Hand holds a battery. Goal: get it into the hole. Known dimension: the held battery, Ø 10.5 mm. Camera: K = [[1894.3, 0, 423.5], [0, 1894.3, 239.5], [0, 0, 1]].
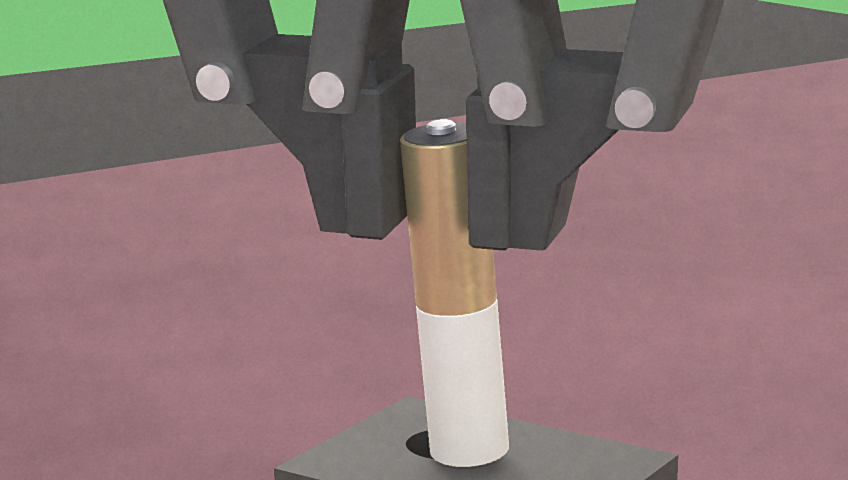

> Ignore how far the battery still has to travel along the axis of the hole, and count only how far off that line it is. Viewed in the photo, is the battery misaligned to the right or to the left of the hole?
Right
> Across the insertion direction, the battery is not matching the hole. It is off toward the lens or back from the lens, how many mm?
Toward the lens, 4.4 mm.
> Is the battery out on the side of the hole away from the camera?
No
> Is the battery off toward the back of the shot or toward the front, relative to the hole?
Toward the front
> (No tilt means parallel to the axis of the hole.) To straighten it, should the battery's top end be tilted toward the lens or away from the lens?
Away from the lens, 4 degrees.
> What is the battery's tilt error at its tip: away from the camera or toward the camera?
The tip is off by 4° away from the camera.
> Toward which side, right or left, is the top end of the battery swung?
left
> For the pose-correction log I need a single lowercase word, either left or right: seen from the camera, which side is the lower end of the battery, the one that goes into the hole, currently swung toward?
right
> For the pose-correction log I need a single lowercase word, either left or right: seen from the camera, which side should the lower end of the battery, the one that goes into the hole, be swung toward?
left
